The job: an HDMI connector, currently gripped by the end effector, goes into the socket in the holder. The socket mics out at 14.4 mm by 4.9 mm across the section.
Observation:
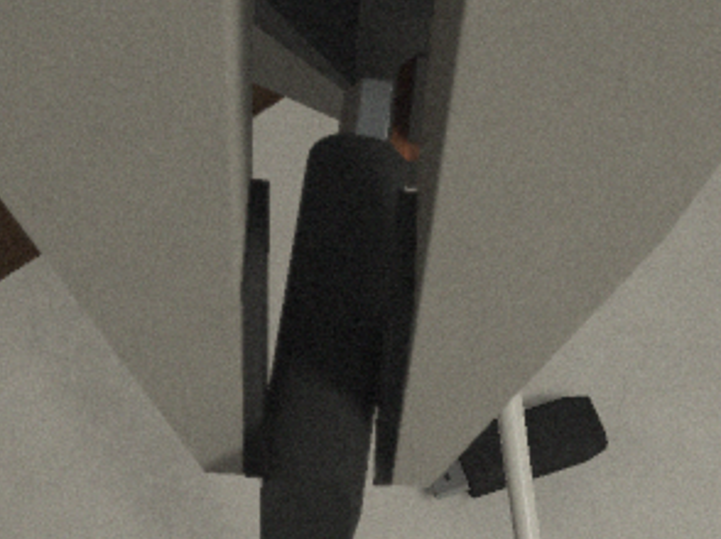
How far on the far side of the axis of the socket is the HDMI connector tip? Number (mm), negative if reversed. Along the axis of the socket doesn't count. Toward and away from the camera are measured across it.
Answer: -0.1

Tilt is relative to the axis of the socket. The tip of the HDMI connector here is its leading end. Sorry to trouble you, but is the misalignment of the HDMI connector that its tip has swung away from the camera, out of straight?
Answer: Yes

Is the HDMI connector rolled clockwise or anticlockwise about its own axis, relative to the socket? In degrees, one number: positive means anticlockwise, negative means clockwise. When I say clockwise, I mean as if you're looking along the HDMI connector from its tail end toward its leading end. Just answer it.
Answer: 0
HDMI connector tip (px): (364, 134)
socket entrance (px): (419, 108)
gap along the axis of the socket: 3.6 mm
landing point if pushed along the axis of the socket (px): (365, 105)
